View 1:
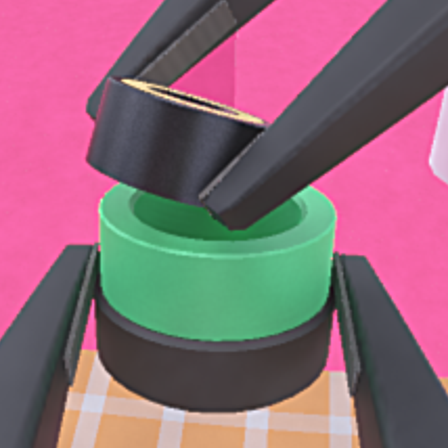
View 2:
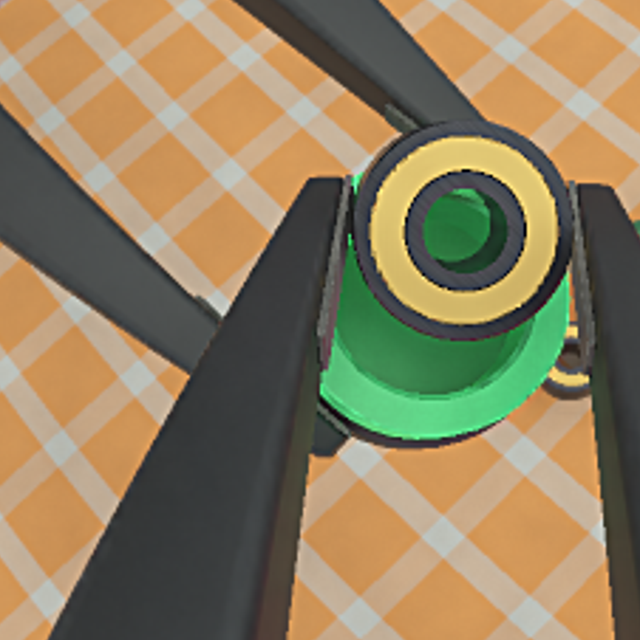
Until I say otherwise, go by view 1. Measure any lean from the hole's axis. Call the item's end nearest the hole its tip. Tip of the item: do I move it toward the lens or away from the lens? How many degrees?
Away from the lens, 10°
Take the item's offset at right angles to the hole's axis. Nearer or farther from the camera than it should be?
nearer
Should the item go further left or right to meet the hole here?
right
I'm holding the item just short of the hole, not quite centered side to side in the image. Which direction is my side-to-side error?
Leftward.
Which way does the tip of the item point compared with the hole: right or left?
Left
